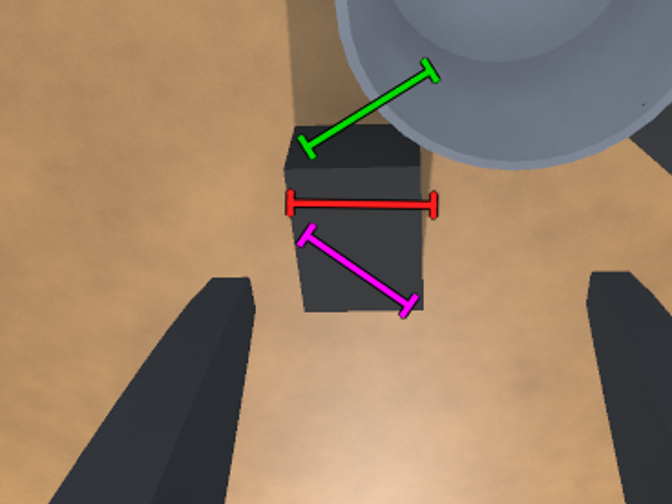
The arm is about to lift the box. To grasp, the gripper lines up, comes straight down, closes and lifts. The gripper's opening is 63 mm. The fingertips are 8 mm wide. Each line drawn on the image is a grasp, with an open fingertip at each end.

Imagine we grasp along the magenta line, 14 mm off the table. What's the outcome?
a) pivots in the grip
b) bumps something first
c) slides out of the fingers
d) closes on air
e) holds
b
